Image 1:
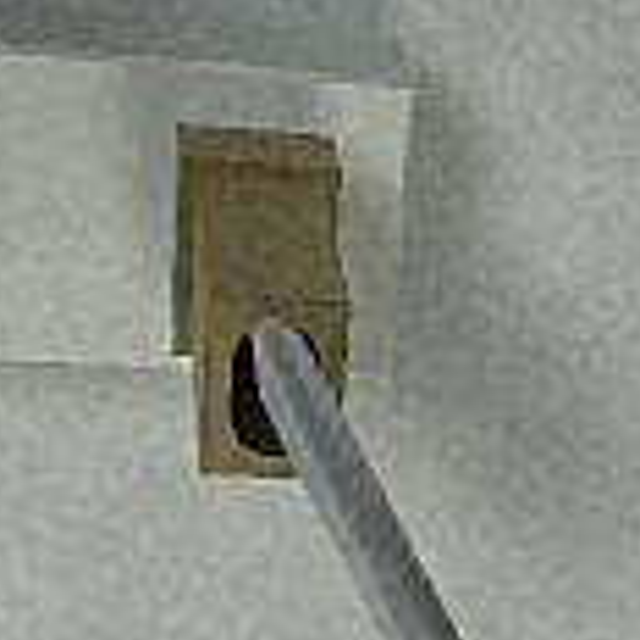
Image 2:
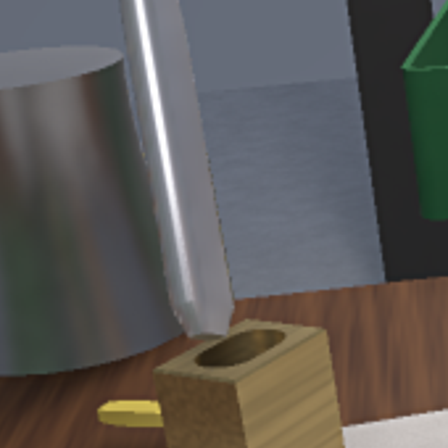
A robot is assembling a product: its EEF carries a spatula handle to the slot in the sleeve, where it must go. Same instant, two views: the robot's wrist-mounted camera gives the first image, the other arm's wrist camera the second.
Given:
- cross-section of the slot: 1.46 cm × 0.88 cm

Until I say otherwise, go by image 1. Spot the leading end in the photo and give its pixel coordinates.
[267, 341]
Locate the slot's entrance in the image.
[274, 390]
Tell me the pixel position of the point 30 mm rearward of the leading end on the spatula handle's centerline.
[384, 569]
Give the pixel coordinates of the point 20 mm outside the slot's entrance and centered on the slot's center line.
[286, 477]
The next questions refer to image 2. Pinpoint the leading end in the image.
[208, 337]
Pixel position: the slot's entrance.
[240, 347]
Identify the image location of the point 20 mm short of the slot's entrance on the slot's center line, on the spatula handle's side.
[214, 205]
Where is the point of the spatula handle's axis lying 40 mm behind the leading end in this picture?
[157, 43]
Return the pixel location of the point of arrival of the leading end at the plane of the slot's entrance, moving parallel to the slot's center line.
[214, 368]
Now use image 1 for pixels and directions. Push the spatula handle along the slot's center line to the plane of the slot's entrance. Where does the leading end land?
[264, 323]
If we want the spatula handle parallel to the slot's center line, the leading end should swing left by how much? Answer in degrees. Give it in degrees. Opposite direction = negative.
-15
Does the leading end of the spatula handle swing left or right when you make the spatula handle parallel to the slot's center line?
right
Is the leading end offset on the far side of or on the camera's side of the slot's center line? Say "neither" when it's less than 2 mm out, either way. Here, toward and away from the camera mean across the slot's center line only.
camera's side
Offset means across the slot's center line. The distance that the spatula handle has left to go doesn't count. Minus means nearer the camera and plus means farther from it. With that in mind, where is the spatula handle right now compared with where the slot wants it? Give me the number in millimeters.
-7.3 mm
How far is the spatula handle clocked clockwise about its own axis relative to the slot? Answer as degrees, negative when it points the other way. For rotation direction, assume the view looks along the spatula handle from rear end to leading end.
-13
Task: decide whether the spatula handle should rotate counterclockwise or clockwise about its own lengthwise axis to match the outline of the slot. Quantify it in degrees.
clockwise, 13°
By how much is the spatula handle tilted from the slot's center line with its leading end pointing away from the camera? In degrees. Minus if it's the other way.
-26
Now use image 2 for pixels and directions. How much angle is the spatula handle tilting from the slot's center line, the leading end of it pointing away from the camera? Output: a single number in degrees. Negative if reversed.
-30
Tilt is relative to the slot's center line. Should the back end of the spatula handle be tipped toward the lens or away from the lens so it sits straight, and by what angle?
Toward the lens, 30°
